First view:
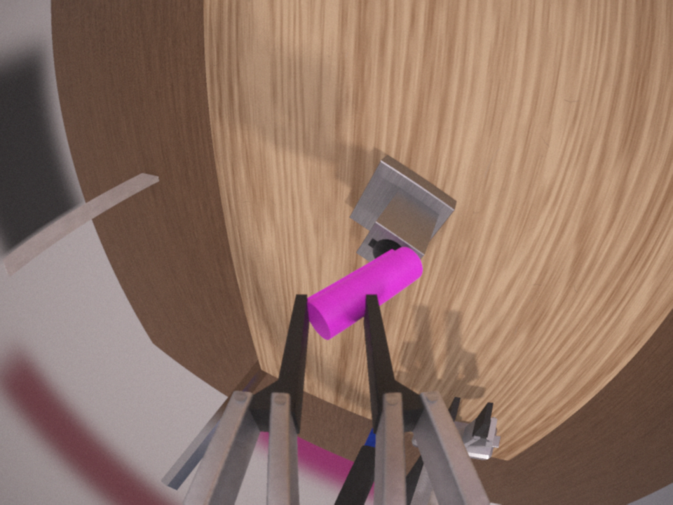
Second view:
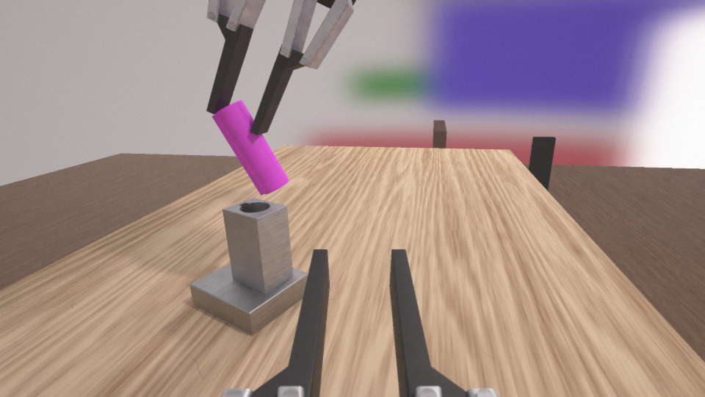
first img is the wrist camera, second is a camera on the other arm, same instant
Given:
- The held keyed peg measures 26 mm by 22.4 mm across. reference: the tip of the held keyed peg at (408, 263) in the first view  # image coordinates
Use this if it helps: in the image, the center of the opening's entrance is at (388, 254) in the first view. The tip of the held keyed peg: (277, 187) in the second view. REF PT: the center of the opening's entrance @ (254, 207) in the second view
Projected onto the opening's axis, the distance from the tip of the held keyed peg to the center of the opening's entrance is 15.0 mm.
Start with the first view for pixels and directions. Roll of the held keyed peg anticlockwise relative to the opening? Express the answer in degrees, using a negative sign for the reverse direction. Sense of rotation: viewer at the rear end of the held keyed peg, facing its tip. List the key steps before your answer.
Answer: Across its tip, its midline runs from (393, 254) to (424, 273)
Matched to the opening, that would run from (395, 248) to (421, 279)
So it's rolled about 25° anticlockwise
Answer: 25
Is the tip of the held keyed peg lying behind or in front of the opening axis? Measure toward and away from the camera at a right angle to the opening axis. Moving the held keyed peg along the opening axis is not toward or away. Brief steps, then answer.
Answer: The first view: tip at (408, 263), opening at (388, 254)
The second view: tip at (277, 187), opening at (254, 207)
Let g be the gap along the axis, d the offset away from the first view's camera, and s the offset to the right in the first view
s ≈ 14.7 mm
In the first view it looks -1.1 mm out along the axis: 0.61 g + 0.79 d - 0.05 s = -1.1
In the second view it looks 13.9 mm out along the axis: 0.94 g - 0.25 d - 0.22 s = 13.9
Solving: g = 15.0 mm, d = -12.1 mm
Answer: In front
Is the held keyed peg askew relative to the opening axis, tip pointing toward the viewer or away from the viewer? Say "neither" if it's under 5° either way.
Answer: Toward
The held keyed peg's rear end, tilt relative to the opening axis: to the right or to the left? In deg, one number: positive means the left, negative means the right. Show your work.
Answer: Tip at (408, 263)
50 mm back along its center line: (348, 302)
If it were straight, that would be at (383, 317)
The difference has a component of 38.9 px to the left
At about 1.91 px/mm, that's 38.9 / 1.91 = 20.4 mm
Its rear end leans asin(20.4 / 50) = 24° that way, so its tip points to the right
Answer: 24
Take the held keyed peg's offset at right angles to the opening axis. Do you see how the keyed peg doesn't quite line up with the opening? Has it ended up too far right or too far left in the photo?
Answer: It's ended up too far right.
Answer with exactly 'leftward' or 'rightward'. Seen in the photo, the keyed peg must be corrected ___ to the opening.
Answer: leftward
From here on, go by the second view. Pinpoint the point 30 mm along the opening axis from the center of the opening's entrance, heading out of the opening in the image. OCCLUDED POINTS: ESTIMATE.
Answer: (250, 171)
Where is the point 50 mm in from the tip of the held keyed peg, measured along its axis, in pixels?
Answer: (243, 131)
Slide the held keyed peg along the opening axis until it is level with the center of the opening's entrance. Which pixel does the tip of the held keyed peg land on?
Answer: (278, 204)
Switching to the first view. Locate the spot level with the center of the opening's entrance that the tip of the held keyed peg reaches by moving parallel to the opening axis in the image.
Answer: (414, 251)
